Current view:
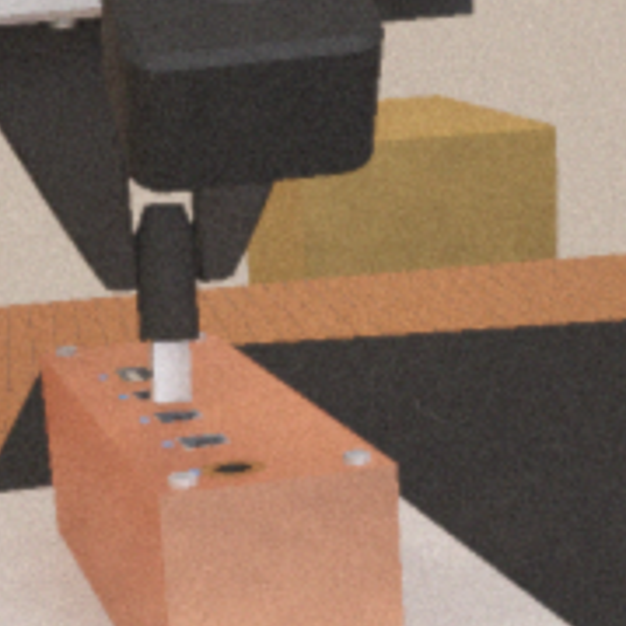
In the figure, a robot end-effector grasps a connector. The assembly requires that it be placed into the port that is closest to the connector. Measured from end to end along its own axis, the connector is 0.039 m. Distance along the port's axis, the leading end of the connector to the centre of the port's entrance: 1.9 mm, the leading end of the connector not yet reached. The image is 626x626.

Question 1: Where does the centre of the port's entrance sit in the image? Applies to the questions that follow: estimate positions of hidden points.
[178, 416]
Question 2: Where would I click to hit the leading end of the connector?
[171, 401]
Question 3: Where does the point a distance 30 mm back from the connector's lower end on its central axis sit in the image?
[165, 248]
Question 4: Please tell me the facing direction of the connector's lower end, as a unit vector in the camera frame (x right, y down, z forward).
[0.04, 0.99, 0.11]
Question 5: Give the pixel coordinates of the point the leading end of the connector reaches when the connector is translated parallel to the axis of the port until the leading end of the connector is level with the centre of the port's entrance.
[172, 411]
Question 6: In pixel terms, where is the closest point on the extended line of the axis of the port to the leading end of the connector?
[177, 406]
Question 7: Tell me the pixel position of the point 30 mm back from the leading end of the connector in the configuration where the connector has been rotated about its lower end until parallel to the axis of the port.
[159, 250]
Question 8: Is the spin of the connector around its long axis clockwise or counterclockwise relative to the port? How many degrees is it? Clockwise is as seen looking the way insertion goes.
Hard to tell from this view: somewhere between 31° clockwise and 10° counterclockwise. A closer look or another angle would help.
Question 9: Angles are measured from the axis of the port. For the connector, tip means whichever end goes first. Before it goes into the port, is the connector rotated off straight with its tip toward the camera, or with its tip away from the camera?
It's rotated with its tip toward the camera.
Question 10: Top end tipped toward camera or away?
away
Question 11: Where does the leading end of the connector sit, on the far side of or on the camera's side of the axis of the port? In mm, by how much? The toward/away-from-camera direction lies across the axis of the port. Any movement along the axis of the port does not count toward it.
Can't tell exactly from this view: probably between 4.0 mm to the camera's side and 9.0 mm to the far side. A closer look or another angle would help.
